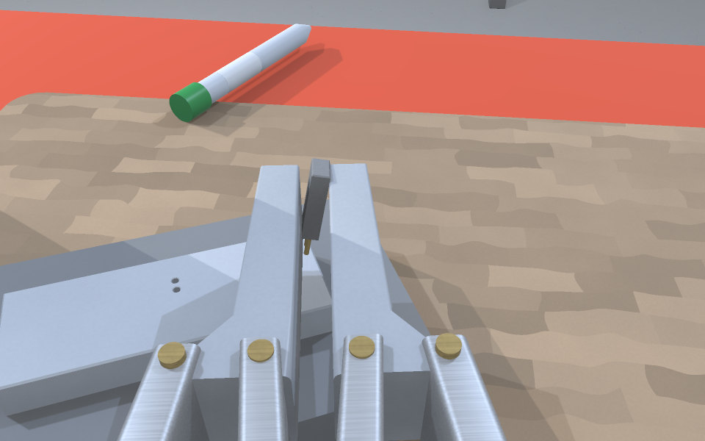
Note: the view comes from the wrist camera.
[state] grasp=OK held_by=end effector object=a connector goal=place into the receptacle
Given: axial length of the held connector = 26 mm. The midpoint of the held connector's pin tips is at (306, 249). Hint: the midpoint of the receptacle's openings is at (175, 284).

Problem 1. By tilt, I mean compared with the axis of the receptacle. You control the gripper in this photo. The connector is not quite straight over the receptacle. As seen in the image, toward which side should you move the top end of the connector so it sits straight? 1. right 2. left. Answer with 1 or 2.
2
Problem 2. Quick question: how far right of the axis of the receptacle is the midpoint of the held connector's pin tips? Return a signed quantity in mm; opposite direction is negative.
35.4
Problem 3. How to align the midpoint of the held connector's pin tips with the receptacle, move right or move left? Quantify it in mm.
35.4 mm left
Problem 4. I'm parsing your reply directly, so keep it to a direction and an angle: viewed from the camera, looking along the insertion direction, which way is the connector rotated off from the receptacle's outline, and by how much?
clockwise 16°
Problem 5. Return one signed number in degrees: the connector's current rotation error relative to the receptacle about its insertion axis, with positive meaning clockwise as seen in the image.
16
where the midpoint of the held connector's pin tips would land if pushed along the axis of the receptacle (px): (307, 272)
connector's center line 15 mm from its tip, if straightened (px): (303, 205)
